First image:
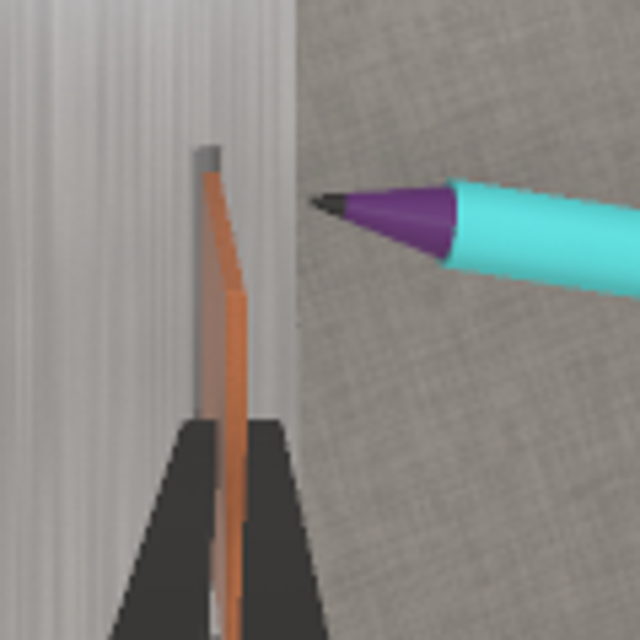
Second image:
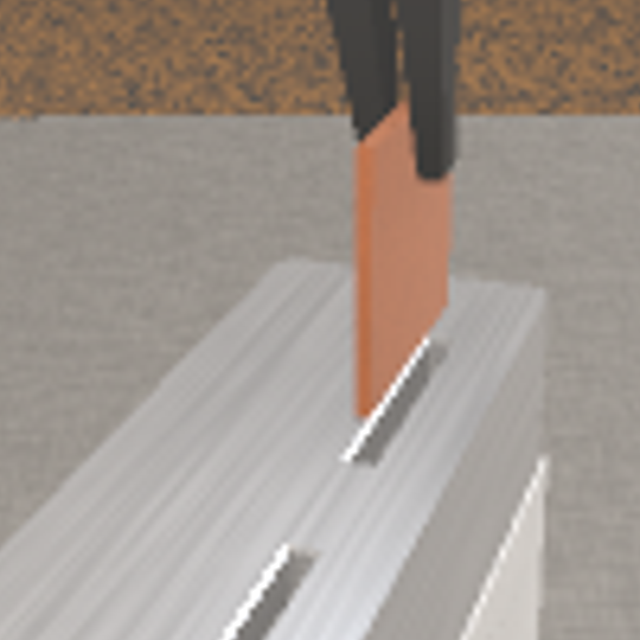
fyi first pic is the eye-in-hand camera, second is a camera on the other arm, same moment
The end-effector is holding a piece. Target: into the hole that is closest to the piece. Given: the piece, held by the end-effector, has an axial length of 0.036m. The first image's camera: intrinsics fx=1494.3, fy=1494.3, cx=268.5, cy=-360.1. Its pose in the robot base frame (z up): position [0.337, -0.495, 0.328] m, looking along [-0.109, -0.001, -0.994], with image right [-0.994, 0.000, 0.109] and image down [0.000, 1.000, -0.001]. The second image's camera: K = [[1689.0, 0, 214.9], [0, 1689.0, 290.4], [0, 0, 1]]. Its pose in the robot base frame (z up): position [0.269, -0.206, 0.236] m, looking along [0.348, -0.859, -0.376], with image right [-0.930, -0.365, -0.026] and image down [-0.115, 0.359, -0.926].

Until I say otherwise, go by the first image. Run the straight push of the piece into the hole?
Yes. It's lined up and straight, so slide it straight in.
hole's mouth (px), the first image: (207, 307)
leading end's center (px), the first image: (210, 327)
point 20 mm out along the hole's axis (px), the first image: (219, 383)
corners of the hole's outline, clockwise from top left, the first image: (194, 151), (219, 150), (219, 463), (194, 464)
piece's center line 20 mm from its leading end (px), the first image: (223, 408)
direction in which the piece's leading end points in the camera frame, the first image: [-0.11, 0.00, 0.99]
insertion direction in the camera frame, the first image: [-0.11, 0.00, 0.99]
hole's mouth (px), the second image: (403, 395)
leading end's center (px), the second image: (404, 357)
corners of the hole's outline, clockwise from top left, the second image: (430, 337), (451, 340), (372, 463), (348, 459)
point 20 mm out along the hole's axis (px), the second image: (406, 258)
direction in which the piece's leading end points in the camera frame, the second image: [0.02, 0.93, 0.38]
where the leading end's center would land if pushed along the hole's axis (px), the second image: (403, 395)
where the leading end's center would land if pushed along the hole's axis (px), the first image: (207, 307)
